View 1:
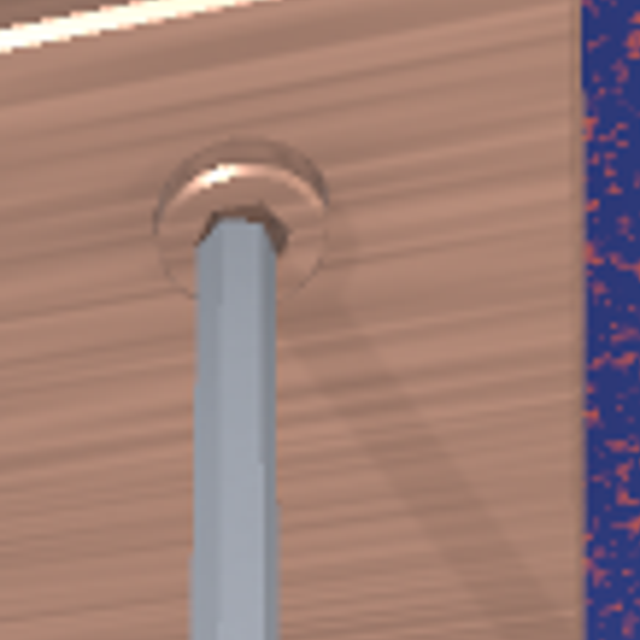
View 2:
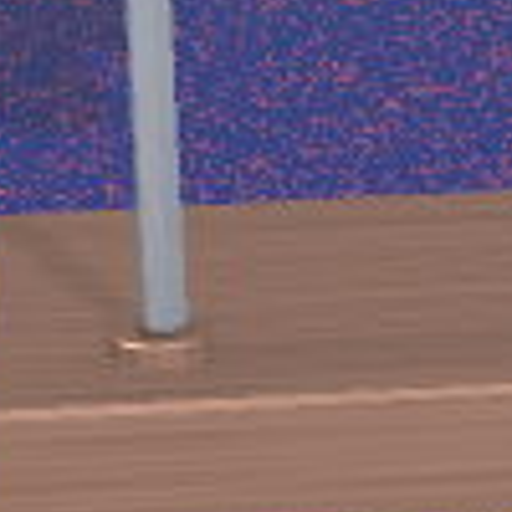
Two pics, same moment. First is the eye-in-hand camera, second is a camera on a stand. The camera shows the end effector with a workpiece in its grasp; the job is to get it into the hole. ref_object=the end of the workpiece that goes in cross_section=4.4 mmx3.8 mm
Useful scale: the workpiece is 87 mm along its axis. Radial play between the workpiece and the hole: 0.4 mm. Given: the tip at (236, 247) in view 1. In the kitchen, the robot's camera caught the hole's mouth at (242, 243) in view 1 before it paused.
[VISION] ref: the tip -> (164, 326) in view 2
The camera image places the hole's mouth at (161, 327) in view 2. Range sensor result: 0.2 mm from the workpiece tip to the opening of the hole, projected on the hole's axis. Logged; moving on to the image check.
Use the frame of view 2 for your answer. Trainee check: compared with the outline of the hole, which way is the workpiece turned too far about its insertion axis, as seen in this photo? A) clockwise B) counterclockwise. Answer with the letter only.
A

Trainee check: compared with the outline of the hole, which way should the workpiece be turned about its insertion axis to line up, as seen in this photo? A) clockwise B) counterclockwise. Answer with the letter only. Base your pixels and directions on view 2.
B

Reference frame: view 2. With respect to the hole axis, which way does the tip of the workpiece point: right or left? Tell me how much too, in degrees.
0 degrees
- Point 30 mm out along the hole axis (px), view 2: (145, 22)
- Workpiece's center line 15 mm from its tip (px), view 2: (156, 174)
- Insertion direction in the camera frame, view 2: [0.02, 0.97, 0.25]
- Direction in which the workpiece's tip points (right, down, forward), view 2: [0.02, 0.97, 0.25]
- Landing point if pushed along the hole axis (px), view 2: (165, 327)
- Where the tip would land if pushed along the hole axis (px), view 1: (236, 245)
